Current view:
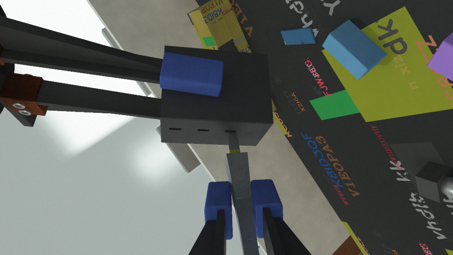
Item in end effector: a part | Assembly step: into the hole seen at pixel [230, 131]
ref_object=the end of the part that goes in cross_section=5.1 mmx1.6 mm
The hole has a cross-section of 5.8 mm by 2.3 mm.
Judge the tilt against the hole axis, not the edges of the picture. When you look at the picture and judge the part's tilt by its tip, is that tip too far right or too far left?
The tip is too far left.
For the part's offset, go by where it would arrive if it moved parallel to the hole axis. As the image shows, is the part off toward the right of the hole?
Yes
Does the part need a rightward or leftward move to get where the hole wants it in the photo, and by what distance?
Leftward, 0.8 mm
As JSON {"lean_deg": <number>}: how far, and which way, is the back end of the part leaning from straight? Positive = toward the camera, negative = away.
{"lean_deg": 10.3}
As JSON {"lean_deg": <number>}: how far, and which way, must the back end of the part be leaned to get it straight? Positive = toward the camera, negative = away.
{"lean_deg": -10.3}
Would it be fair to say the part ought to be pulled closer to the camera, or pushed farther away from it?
pulled
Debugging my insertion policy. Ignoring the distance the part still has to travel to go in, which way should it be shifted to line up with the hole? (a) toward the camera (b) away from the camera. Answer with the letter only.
a
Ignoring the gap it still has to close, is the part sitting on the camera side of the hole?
No
